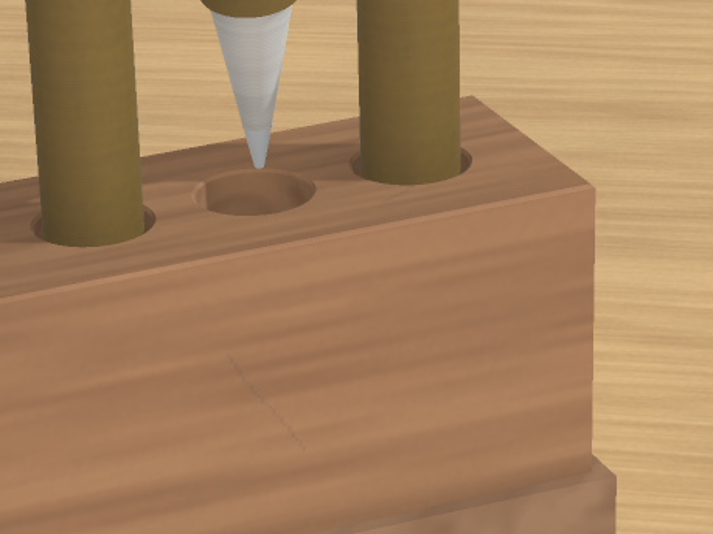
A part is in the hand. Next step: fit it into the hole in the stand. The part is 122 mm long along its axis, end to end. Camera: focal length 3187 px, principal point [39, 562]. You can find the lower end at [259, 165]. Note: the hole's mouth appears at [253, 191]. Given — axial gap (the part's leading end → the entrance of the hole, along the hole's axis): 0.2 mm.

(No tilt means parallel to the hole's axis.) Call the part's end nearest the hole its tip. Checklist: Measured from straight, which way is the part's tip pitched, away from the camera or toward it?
The tip is pitched 13° away from the camera.
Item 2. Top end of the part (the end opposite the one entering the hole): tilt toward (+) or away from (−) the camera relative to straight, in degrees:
13°
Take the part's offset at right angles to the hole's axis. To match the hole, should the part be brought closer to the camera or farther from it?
Closer
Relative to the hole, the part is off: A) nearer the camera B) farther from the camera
B
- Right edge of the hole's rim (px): [312, 188]
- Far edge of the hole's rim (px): [252, 169]
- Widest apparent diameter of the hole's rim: 118 px
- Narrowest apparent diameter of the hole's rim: 45 px
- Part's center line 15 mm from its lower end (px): [251, 15]
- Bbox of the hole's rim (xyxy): [194, 169, 312, 214]
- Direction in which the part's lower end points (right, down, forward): [0.09, 0.75, 0.66]
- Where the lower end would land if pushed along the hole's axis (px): [259, 168]
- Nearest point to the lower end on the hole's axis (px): [253, 189]
